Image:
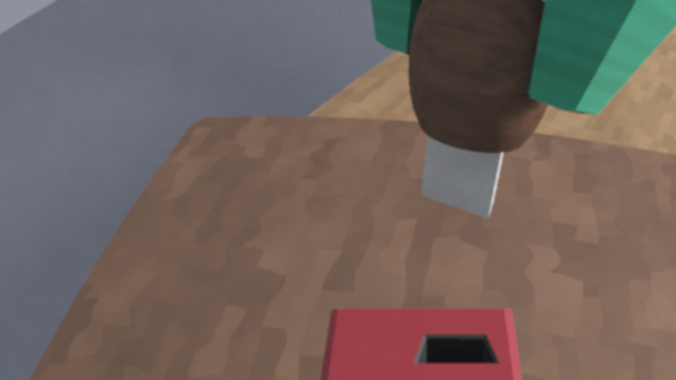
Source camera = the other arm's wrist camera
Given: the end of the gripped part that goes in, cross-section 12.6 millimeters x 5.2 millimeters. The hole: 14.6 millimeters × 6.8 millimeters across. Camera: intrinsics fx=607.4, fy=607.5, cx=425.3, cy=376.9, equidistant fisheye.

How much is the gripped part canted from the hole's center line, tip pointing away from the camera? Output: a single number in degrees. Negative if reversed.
-2
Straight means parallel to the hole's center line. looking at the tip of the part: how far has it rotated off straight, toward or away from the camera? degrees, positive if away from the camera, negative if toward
-2°
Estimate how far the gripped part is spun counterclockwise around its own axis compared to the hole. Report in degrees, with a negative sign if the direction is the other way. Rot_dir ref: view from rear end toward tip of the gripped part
-27
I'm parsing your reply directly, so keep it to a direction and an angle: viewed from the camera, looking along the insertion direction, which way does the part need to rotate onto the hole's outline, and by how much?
counterclockwise 27°
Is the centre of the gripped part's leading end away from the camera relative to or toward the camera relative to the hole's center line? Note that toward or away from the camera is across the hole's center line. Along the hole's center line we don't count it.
away
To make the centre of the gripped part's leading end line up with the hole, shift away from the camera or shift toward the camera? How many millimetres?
toward, 8.3 mm
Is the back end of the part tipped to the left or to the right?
right
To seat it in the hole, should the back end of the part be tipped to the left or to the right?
left
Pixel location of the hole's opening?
(455, 348)
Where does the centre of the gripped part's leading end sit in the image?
(460, 200)
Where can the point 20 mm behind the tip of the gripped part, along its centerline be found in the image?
(478, 92)
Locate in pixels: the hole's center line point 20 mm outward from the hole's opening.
(460, 265)
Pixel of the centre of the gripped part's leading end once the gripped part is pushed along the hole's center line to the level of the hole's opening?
(455, 318)
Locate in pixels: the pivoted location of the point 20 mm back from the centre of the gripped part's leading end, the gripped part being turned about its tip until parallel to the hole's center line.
(464, 92)
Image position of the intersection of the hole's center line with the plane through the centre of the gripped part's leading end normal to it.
(461, 228)
